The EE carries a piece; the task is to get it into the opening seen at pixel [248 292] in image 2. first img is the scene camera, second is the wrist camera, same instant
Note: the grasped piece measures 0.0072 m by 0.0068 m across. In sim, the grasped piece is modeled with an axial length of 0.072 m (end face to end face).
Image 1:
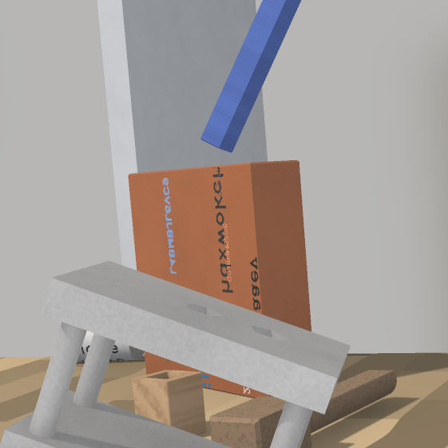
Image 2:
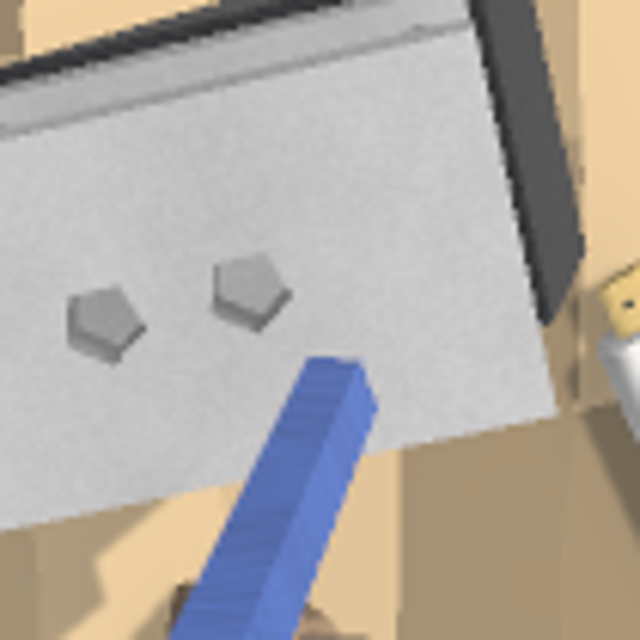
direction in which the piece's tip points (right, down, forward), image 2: [0.23, -0.27, 0.94]

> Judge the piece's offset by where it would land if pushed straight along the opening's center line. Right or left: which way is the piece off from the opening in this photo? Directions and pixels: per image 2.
It's off to the right.

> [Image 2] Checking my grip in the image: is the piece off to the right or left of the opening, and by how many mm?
Right, 8.7 mm
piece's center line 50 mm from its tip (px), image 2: (233, 627)
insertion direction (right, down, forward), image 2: [0.11, -0.26, 0.96]
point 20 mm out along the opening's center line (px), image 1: (232, 218)

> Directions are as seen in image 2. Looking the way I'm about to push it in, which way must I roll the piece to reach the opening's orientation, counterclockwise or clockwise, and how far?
Counterclockwise, 11°.

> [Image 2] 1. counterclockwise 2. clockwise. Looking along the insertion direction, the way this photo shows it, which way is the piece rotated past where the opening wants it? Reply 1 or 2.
2
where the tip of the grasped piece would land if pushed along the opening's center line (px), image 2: (339, 294)

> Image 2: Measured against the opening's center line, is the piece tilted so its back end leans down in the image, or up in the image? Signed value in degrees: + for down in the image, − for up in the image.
1
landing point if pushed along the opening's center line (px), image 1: (166, 295)
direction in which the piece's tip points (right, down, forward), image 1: [-0.43, 0.89, 0.15]
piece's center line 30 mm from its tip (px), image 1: (276, 8)
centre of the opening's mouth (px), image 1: (202, 309)
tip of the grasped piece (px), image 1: (214, 145)

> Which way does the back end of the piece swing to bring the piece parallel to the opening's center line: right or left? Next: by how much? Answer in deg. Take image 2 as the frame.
right, 7°

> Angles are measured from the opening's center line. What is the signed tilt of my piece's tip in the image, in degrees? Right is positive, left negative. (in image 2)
7°
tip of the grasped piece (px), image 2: (334, 393)
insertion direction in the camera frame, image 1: [-0.33, 0.94, 0.14]

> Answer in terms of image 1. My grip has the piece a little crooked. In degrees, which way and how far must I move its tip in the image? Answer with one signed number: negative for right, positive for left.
-6°

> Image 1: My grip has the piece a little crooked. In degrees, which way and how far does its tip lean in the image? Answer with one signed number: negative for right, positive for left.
6°
